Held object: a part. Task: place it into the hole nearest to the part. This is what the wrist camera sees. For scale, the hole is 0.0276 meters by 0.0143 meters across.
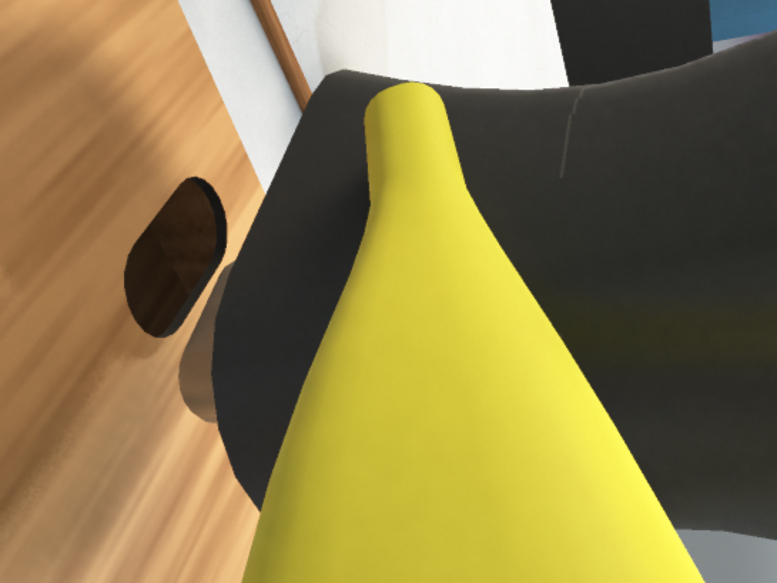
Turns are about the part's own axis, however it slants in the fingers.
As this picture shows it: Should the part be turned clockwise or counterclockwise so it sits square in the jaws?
Clockwise
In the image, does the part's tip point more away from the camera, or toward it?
Away
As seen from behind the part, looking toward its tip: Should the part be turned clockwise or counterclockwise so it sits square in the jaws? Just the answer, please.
Clockwise
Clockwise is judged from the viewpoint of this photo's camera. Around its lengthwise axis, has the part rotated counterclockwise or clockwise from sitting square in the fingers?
Counterclockwise
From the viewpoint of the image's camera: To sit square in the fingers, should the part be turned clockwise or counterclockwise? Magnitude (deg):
Clockwise, 8.2 degrees
